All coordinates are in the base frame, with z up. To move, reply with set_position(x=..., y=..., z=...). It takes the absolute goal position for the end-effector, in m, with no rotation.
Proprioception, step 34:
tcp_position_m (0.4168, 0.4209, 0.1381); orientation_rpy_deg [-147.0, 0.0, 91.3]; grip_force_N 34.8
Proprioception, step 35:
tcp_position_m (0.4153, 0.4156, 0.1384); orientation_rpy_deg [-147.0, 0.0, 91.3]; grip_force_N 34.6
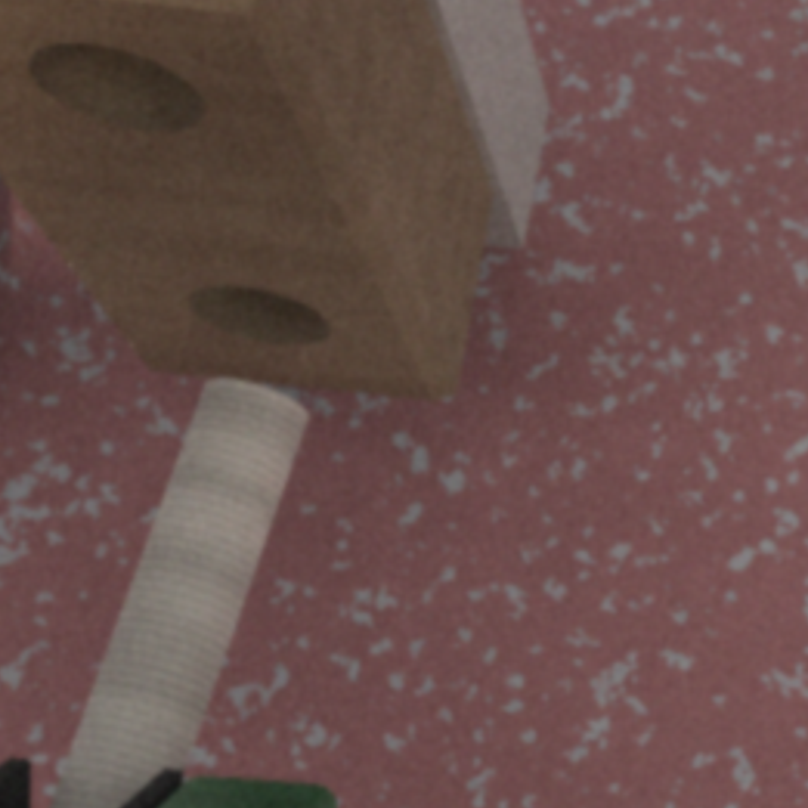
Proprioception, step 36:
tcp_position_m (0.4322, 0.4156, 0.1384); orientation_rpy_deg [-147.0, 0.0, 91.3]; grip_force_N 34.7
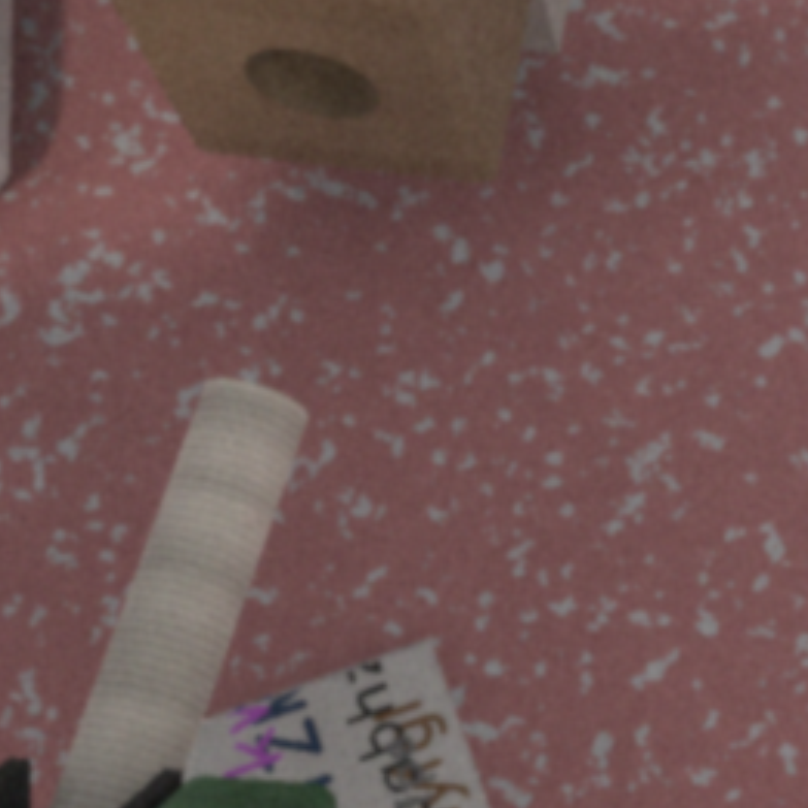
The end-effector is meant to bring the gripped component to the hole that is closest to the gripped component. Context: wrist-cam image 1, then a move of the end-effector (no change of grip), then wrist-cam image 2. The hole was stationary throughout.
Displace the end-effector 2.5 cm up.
set_position(x=0.4322, y=0.4156, z=0.1634)
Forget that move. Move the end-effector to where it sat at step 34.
set_position(x=0.4168, y=0.4209, z=0.1381)
